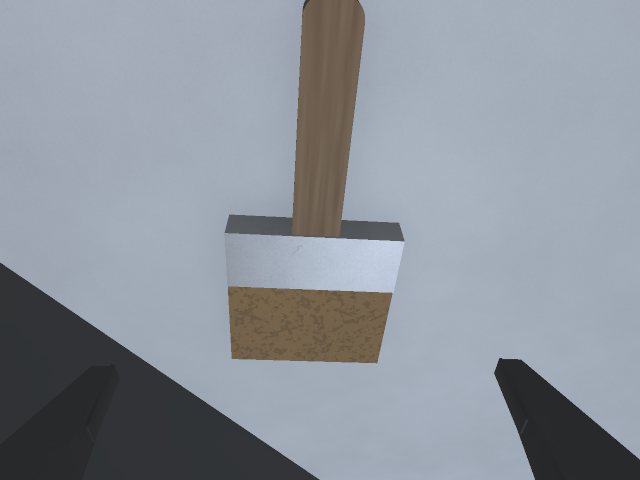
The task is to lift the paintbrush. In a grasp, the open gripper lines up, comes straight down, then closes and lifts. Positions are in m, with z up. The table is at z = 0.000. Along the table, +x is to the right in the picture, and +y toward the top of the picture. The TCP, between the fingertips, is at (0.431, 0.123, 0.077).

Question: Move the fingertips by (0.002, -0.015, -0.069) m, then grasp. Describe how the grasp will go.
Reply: It's held firmly, and lifts cleanly.

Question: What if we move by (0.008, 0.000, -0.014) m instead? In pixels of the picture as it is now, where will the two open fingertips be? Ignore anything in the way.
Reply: (164, 330) and (508, 325)

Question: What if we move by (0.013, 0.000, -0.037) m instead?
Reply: (198, 276) and (498, 273)

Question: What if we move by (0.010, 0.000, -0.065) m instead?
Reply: (203, 228) and (464, 226)
